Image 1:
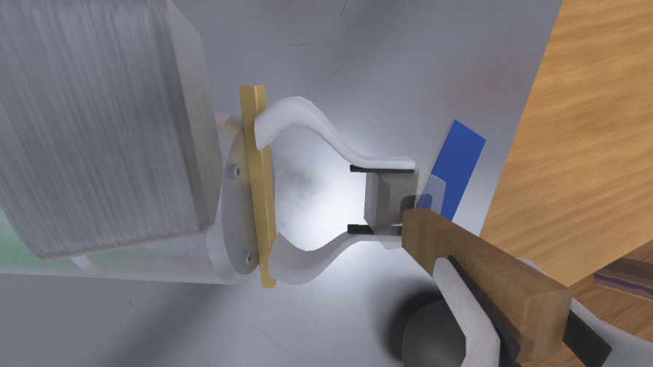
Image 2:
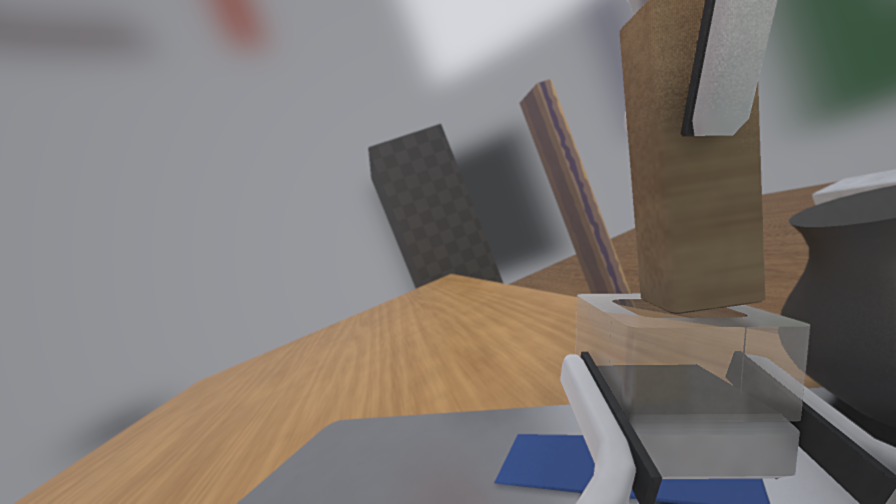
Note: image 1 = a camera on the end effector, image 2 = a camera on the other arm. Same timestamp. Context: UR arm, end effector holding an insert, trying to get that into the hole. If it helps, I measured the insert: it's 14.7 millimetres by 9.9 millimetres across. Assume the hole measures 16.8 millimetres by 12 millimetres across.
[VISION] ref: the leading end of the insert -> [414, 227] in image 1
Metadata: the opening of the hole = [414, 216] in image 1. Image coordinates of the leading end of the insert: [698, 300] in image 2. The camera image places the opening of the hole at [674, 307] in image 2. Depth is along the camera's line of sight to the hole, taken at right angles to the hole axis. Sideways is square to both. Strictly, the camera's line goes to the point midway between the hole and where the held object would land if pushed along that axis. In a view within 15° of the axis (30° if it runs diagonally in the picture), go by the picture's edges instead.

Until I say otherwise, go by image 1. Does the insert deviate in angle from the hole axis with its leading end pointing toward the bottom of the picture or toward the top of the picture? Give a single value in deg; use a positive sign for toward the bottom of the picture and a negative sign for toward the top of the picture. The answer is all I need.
5

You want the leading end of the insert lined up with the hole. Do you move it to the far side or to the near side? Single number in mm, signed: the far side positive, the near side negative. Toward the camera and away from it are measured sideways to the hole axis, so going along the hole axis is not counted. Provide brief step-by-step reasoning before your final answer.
Image 1: leading end at [414, 227], hole at [414, 216]
Image 2: leading end at [698, 300], hole at [674, 307]
Let g be the gap along the axis, d the offset away from image 1's camera, and s the offset downward in image 1
s ≈ 2.9 mm
In image 1 it looks 2.7 mm out along the axis: 0.67 g + 0.74 d - 0.02 s = 2.7
In image 2 it looks 1.6 mm out along the axis: 0.98 g + 0.22 d - 0.04 s = 1.6
Solving: g = 1.1 mm, d = 2.7 mm
Answer: -2.7

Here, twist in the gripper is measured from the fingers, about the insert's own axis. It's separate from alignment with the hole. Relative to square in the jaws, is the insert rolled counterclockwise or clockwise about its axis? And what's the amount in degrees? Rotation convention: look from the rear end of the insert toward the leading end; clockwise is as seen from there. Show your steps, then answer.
Across its leading end, its midline runs from [413, 246] to [415, 208]
Square in the fingers, that would run from [412, 246] to [416, 207]
So it's rolled about 2° counterclockwise
Answer: Counterclockwise, 2°

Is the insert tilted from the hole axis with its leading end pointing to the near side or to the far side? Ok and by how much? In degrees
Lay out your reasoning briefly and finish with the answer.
If it were straight, the insert would be seen about 44° from end-on
It's seen about 38° from end-on
Its rear end leans 44 - 38 = 6° to the near side, so its leading end points to the far side
Answer: Far side, 6°

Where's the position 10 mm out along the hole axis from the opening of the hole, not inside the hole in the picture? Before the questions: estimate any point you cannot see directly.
[431, 231]

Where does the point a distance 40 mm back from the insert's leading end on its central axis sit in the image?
[517, 306]

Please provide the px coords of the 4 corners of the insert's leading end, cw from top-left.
[402, 209], [428, 206], [426, 244], [400, 248]

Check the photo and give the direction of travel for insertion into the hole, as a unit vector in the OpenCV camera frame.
[-0.21, -0.36, 0.91]

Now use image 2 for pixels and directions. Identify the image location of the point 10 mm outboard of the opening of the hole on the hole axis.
[677, 247]

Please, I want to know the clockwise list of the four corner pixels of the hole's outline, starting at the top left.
[607, 299], [698, 298], [756, 317], [643, 318]

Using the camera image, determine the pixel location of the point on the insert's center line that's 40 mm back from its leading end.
[683, 46]

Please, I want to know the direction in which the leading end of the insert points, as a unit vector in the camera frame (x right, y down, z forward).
[0.15, 0.98, 0.12]

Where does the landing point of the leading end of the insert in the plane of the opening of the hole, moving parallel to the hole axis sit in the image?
[697, 307]

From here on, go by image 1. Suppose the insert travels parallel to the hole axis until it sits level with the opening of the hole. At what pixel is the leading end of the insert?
[412, 225]

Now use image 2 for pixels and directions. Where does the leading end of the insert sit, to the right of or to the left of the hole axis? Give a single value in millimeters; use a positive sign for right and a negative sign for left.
3.3

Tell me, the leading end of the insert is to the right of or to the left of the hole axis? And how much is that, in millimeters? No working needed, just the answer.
Right, 3.3 mm
